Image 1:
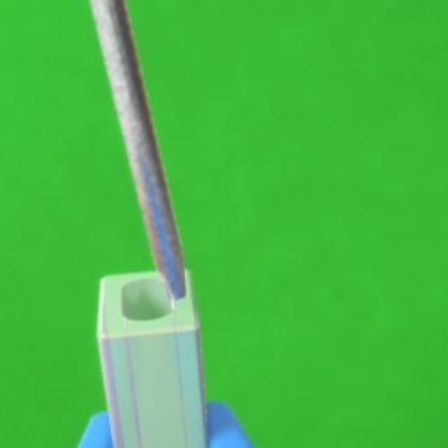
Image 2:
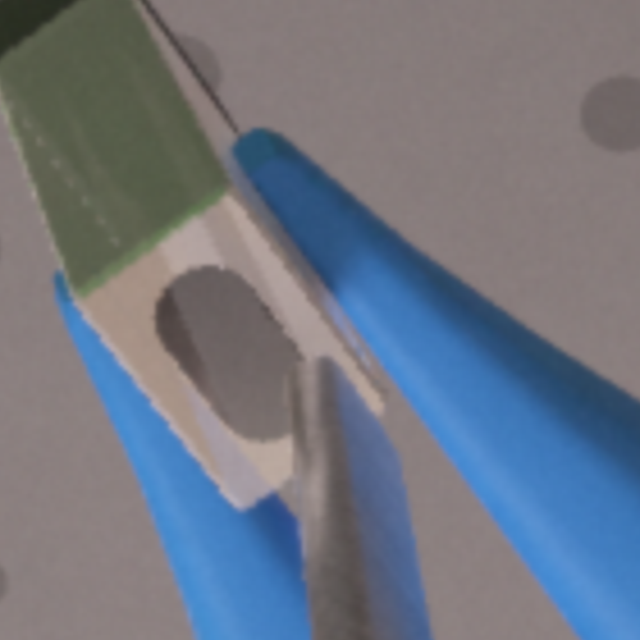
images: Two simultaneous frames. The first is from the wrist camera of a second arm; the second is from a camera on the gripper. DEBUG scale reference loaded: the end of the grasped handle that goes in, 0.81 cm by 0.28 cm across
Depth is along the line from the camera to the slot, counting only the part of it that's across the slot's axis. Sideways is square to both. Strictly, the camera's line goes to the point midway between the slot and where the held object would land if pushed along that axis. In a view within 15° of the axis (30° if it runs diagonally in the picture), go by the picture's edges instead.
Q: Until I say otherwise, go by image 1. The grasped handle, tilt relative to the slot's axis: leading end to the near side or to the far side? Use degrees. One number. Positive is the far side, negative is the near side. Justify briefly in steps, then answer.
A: If it were straight, the grasped handle would be seen about 66° from end-on
It's seen about 71° from end-on
Its rear end leans 71 - 66 = 5° to the far side, so its leading end points to the near side
Answer: -5

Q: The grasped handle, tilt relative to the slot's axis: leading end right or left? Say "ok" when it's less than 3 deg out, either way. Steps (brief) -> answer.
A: Leading end at (177, 291)
20 mm back along its center line: (127, 82)
If it were straight, that would be at (157, 81)
The difference has a component of 29.9 px left
At about 11.37 px/mm, that's 29.9 / 11.37 = 2.6 mm
Its rear end leans asin(2.6 / 20) = 7° that way, so its leading end points right
Answer: right

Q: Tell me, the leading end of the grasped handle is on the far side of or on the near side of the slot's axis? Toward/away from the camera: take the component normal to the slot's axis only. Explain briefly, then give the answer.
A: Image 1: leading end at (177, 291), slot at (146, 298)
Image 2: leading end at (338, 392), slot at (237, 355)
Let g be the gap along the axis, d the offset away from image 1's camera, and s the offset to the right in image 1
s ≈ 3.1 mm
In image 1 it looks 0.4 mm out along the axis: 0.92 g + 0.4 d - 0.01 s = 0.4
In image 2 it looks 3.8 mm out along the axis: 0.43 g - 0.89 d - 0.18 s = 3.8
Solving: g = 2.1 mm, d = -3.9 mm
Answer: near side
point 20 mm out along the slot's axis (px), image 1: (124, 100)
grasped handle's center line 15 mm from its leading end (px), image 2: (358, 527)
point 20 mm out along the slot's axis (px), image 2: (320, 530)
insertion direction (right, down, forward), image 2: [-0.25, -0.53, 0.81]
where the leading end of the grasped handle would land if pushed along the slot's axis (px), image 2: (329, 375)
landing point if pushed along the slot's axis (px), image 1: (179, 311)
